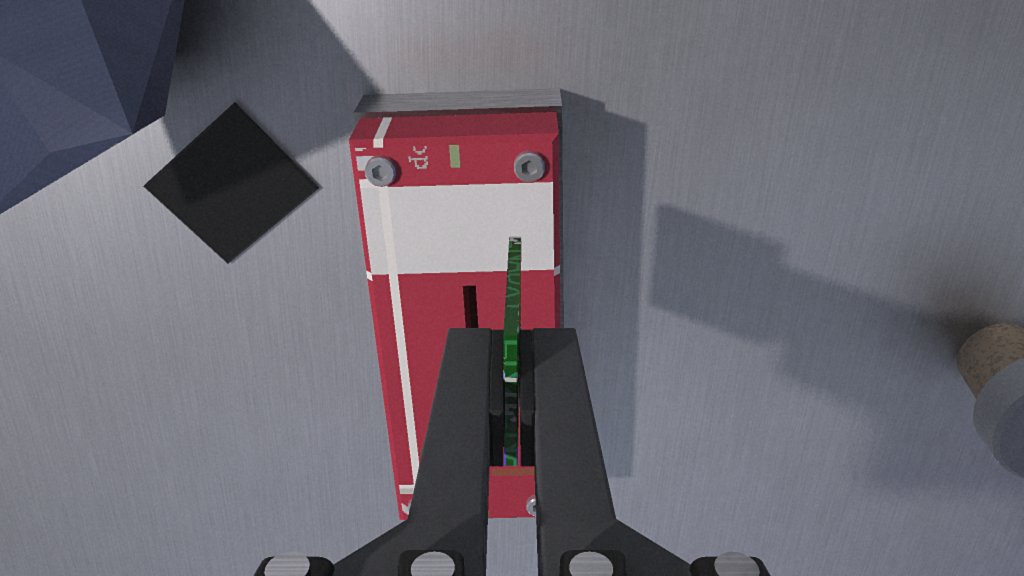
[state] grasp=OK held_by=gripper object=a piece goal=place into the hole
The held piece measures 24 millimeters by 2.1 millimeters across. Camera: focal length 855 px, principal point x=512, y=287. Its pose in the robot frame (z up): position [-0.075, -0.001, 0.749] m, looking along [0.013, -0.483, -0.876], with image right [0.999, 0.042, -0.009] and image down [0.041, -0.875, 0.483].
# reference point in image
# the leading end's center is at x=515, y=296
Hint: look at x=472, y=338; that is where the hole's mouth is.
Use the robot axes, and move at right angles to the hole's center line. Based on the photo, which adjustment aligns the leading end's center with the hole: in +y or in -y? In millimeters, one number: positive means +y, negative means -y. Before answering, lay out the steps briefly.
Move right ≈ -7.6 mm, along [1.00, -0.02, 0.00]
Move away from the camera ≈ 18.3 mm, along [-0.02, -1.00, 0.00]
y: -7.6 × -0.02 + 18.3 × -1.0 = -18.1 mm
Answer: -18.1

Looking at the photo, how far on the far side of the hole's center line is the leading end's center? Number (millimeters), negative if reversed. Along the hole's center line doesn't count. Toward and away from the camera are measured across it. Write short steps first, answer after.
Leading end at x=515, y=296, hole at x=472, y=338
Gap along the axis ≈ 14.1 mm
Pushed straight in, it lands at x=515, y=260
Its miss has a component of 79.7 px toward the camera
Scale that way ≈ 4.36 px/mm
Offset = 79.7 / 4.36 = 18.3 mm
Answer: -18.3

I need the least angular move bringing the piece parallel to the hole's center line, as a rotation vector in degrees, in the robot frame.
[0, 1, 0]

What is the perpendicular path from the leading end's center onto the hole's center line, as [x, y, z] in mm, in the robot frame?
[-7.9, -18.1, 0.0]

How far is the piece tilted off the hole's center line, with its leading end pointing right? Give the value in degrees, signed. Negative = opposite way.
1

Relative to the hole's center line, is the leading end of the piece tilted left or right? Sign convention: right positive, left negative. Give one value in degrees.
1

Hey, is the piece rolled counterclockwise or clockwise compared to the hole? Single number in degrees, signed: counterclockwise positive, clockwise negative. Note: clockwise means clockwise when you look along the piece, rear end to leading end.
-2
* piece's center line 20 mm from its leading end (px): x=512, y=358
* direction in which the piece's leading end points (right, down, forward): [0.02, -0.48, 0.88]
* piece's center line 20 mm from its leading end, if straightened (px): x=514, y=358
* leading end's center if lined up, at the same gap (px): x=469, y=377
